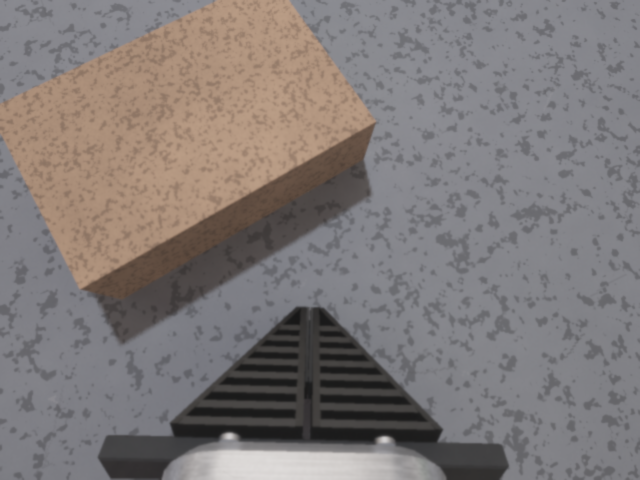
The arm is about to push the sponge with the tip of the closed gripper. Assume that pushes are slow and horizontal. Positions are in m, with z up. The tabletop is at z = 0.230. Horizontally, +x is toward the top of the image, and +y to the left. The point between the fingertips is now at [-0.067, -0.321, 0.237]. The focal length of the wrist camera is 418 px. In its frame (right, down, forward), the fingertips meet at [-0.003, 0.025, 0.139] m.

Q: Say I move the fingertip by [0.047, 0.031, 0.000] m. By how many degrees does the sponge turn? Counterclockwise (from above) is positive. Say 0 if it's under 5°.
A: 0
